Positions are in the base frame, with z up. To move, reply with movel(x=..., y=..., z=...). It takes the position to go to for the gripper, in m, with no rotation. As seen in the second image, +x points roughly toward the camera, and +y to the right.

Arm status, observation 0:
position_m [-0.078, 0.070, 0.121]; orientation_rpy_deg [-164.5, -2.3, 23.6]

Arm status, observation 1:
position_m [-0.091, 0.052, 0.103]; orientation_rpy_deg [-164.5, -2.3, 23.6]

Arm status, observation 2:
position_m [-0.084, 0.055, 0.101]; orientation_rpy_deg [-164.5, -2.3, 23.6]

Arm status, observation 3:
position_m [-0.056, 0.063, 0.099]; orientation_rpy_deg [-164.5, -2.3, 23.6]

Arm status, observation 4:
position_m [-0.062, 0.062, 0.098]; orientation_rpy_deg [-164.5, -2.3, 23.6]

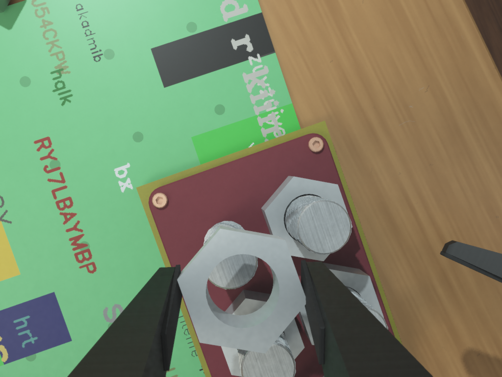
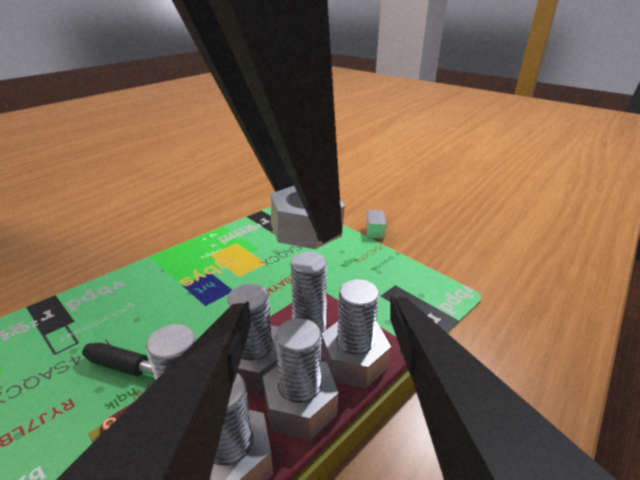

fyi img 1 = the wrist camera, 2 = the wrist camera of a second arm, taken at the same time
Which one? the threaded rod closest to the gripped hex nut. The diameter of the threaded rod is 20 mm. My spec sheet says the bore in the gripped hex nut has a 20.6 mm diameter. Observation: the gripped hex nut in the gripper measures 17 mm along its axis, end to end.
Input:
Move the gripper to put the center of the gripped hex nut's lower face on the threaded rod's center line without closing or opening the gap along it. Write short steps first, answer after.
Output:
Now at [-0.062, 0.062, 0.098]
Move by [-0.003, 0.001, 0.000]
x: -0.062 - 0.003 = -0.065
y: 0.062 + 0.001 = 0.063
z: 0.098 + 0.000 = 0.098
Answer: movel(x=-0.065, y=0.063, z=0.098)

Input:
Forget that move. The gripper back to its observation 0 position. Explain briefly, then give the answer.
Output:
Now at [-0.062, 0.062, 0.098]
Move by [-0.016, 0.008, 0.023]
x: -0.062 - 0.016 = -0.078
y: 0.062 + 0.008 = 0.070
z: 0.098 + 0.023 = 0.121
Answer: movel(x=-0.078, y=0.070, z=0.121)
